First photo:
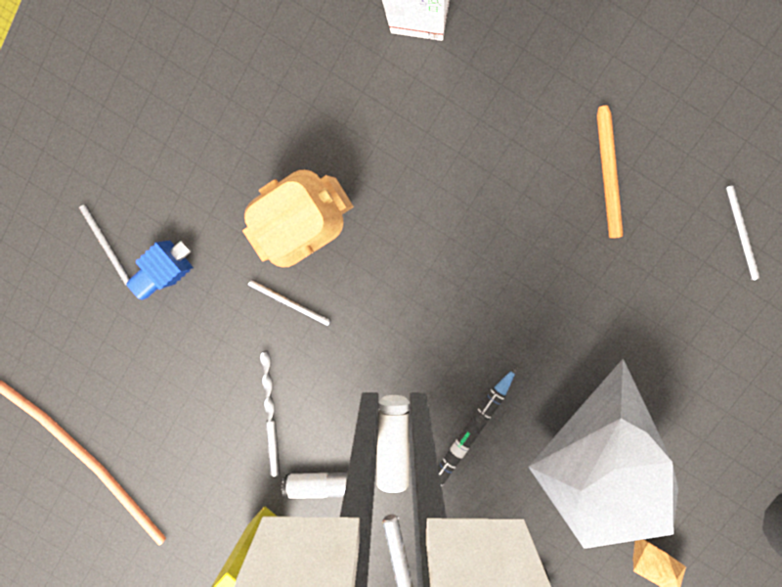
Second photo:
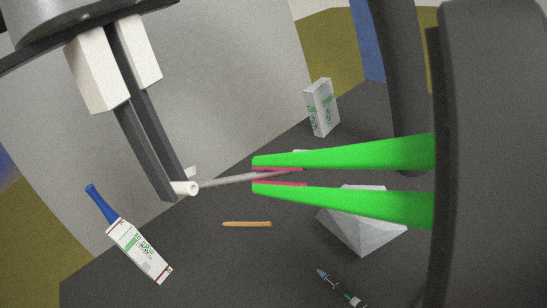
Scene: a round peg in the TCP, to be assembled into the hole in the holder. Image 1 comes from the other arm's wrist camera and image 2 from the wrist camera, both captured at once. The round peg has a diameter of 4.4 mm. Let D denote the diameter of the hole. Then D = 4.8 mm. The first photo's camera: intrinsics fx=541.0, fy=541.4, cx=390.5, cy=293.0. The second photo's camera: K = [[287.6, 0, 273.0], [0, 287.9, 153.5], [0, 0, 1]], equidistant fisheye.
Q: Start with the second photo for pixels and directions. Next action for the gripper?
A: Swing the round peg's rear end 7 degrees toward the bottom of the picture and 11 degrees toward the viewer, pivoting on its tip. Shift the round peg 1.7 mm toward the bottom of the picture and 2.3 mm away from the viewer. Then push it straight in.
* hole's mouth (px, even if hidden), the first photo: (392, 486)
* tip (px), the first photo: (389, 517)
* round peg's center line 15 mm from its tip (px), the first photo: (401, 568)
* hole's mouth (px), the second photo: (193, 188)
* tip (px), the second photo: (199, 185)
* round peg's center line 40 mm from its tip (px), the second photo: (264, 174)
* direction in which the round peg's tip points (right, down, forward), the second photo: [-0.92, 0.19, 0.35]
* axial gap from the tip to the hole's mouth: 7.6 mm
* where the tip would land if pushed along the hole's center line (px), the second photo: (190, 185)
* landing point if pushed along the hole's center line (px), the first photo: (390, 490)
